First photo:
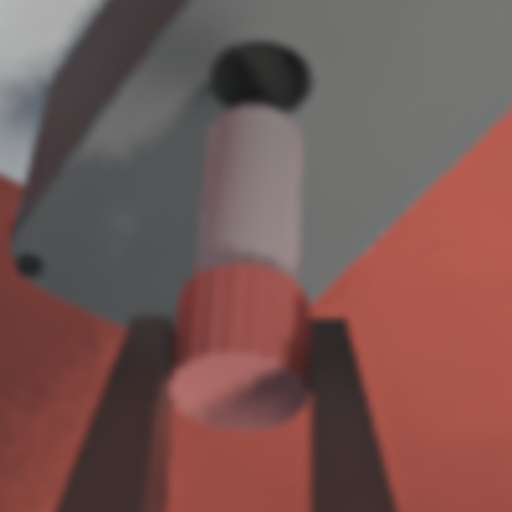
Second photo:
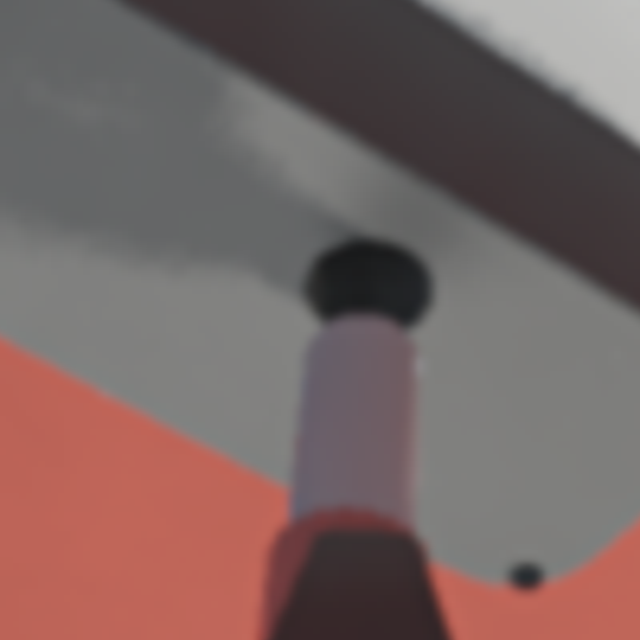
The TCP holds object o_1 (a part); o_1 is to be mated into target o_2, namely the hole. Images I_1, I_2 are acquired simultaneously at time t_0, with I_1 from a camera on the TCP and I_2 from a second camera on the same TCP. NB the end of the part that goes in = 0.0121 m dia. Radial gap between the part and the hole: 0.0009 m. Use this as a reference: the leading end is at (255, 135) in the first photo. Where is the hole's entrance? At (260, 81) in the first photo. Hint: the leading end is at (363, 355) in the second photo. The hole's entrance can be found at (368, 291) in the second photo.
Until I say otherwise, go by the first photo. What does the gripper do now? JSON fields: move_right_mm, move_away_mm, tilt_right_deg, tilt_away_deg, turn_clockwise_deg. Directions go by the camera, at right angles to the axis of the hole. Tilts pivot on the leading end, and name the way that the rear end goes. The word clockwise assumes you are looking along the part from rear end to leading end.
{"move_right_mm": 0.1, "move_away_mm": -0.2, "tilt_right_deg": 0, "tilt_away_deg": -1, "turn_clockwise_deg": 0}
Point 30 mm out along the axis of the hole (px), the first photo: (248, 243)
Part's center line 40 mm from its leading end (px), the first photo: (239, 384)
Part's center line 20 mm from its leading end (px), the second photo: (353, 494)
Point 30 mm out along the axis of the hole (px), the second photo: (358, 489)
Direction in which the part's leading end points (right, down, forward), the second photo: [0.01, -0.55, 0.83]
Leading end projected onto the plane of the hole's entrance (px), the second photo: (367, 290)
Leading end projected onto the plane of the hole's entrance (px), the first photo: (259, 83)

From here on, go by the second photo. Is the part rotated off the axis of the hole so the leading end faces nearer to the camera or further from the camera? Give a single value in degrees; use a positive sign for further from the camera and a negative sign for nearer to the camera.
0

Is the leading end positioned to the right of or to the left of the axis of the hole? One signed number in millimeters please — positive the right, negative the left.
-0.2

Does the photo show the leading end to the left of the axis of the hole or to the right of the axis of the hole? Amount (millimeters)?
Left, 0.2 mm
